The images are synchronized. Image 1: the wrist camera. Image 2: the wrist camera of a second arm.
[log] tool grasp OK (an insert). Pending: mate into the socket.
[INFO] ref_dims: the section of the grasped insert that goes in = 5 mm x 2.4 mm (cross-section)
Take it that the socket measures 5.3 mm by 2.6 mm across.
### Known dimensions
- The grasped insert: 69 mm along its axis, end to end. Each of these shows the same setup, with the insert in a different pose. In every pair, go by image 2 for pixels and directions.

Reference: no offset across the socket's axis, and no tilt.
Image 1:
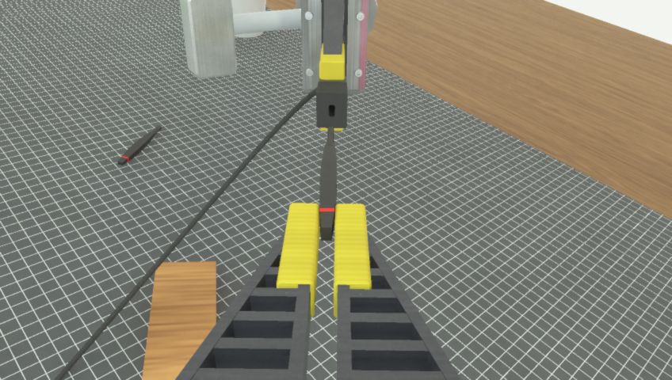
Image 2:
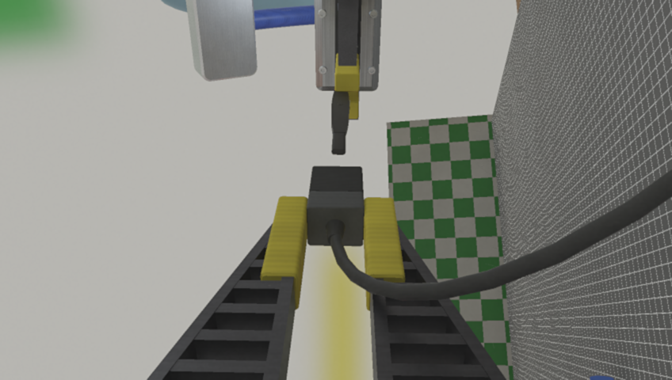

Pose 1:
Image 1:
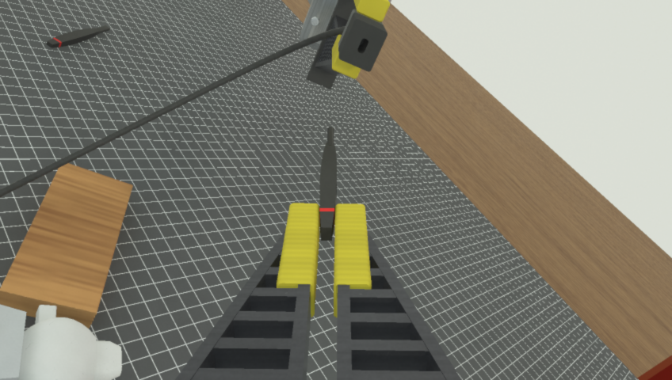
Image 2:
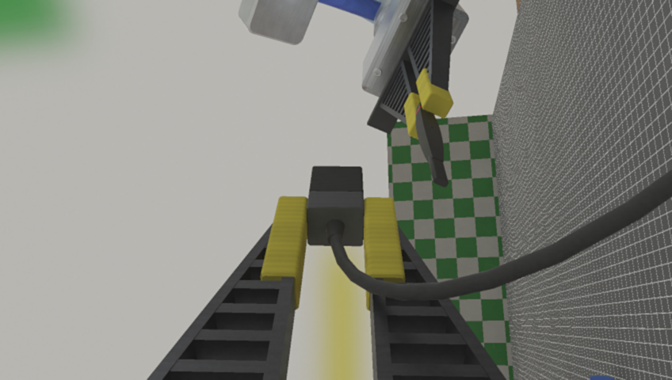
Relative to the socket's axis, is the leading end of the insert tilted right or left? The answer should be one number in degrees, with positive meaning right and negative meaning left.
-2

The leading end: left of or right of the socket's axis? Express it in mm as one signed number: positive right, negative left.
32.3

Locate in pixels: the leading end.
(441, 182)

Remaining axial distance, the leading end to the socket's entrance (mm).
4.9 mm

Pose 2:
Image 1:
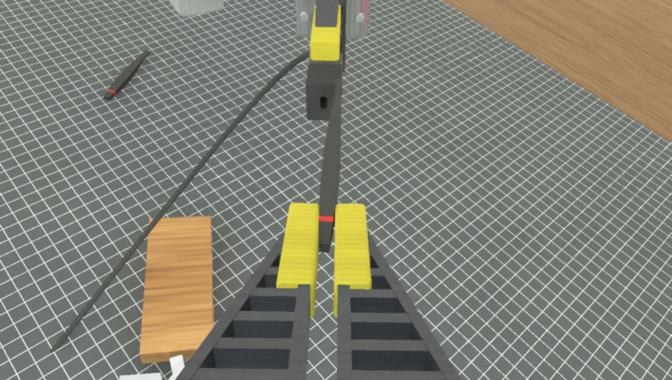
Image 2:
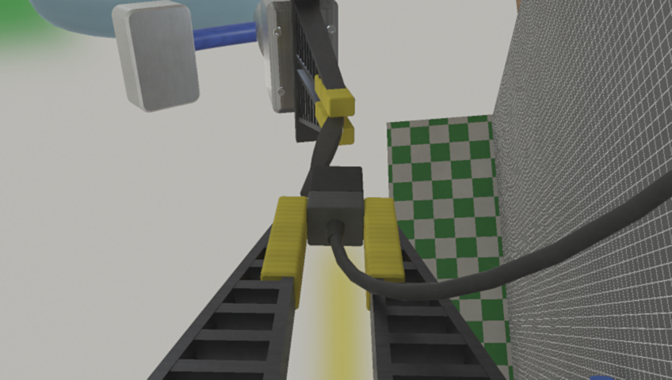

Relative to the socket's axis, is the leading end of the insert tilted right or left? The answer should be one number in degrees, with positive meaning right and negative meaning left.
-8

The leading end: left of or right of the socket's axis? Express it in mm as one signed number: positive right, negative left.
-9.0

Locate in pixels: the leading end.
(307, 194)

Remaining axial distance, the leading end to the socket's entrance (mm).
2.9 mm
